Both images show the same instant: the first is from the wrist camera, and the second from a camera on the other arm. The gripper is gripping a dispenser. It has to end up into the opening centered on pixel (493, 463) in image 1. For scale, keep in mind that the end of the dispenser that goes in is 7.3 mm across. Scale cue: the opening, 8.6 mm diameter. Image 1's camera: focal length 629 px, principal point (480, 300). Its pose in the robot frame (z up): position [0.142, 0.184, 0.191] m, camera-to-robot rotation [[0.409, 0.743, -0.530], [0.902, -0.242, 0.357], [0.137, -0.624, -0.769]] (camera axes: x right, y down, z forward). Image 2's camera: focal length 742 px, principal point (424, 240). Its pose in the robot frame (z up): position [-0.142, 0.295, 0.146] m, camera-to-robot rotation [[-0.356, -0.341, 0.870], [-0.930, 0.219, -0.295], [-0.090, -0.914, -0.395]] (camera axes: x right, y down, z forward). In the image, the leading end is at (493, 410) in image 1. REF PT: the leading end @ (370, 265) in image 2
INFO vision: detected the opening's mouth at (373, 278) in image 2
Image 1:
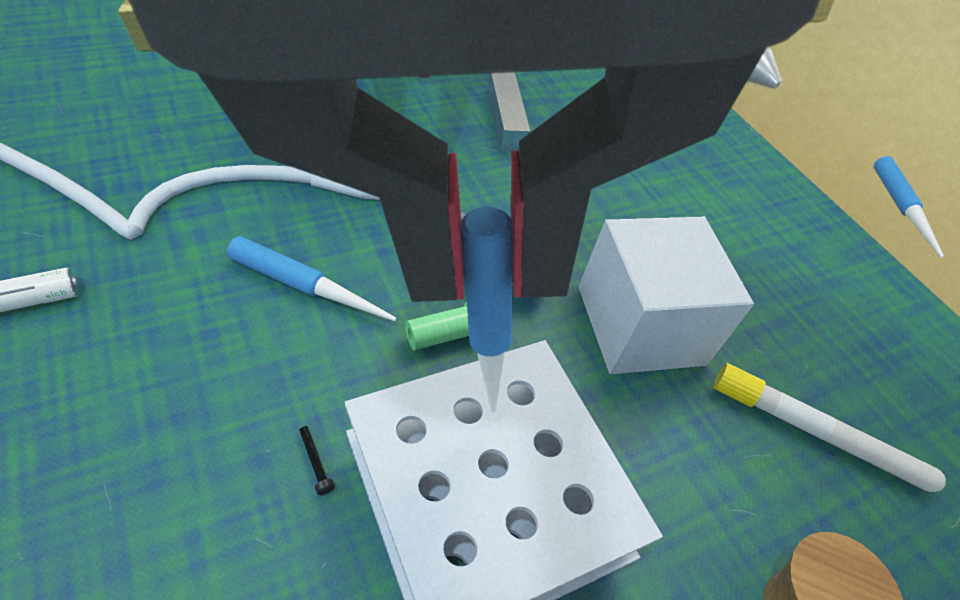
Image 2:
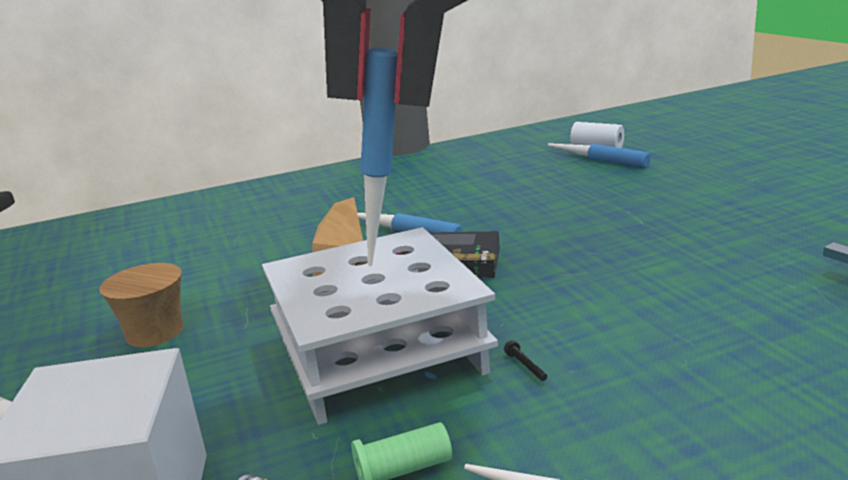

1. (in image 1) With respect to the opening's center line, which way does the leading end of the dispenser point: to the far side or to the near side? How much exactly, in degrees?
3.2° to the far side

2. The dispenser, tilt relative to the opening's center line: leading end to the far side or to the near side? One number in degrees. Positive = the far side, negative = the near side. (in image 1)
3.2

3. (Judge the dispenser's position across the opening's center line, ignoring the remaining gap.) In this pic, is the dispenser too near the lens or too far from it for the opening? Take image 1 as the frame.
Too far

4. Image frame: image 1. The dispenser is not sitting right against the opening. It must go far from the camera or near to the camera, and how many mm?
Near to the camera, by 10 mm.

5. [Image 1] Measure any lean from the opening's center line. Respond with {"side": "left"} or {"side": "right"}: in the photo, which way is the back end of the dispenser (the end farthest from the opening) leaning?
{"side": "left"}

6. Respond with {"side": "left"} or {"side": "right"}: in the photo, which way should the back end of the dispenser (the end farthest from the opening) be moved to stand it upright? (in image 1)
{"side": "right"}
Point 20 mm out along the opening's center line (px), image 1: (505, 429)
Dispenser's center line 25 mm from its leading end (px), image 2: (374, 194)
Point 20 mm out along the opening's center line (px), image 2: (366, 226)
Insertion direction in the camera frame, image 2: [0.09, 0.91, 0.39]
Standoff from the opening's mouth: 10 mm
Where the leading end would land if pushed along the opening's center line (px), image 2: (373, 292)
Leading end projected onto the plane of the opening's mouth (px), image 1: (487, 427)

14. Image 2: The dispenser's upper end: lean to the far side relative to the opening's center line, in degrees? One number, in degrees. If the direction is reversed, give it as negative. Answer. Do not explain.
-1.6

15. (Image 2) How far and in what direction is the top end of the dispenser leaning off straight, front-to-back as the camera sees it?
1.6° toward the camera
